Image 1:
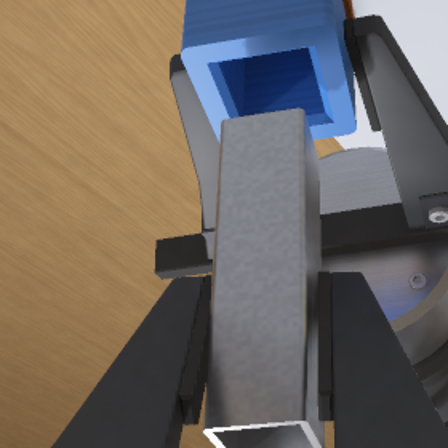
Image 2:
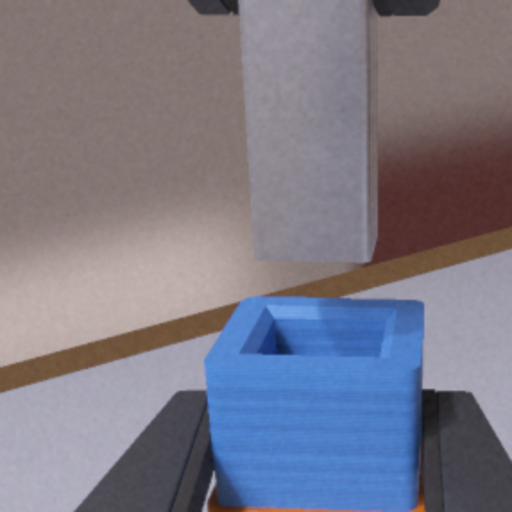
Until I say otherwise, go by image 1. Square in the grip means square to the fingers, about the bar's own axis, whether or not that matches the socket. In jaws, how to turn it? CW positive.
+9°
